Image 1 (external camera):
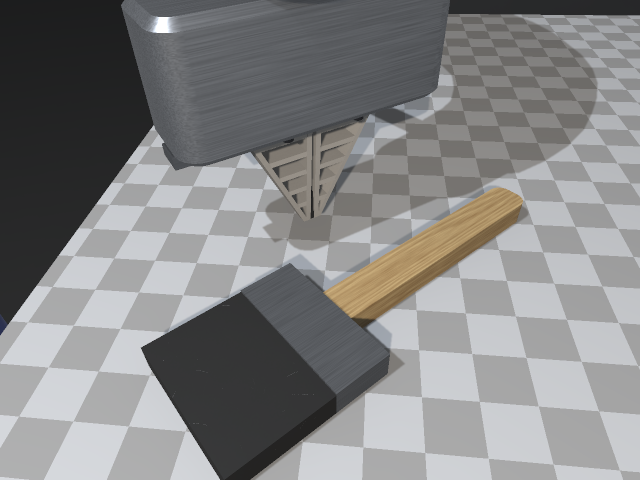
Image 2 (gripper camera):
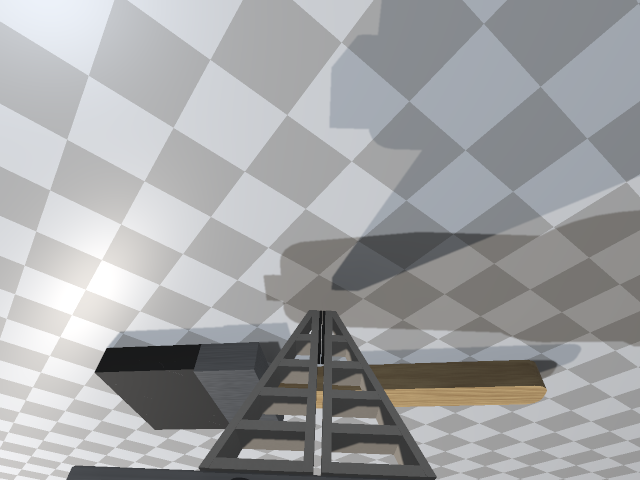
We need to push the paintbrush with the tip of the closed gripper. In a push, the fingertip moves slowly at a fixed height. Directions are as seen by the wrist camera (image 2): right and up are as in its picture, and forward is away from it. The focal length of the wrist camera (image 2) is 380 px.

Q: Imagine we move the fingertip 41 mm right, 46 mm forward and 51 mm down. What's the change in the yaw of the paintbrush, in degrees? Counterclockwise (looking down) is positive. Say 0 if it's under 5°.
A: -15

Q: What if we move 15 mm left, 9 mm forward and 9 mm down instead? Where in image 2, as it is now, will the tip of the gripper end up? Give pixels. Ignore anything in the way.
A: [282, 336]
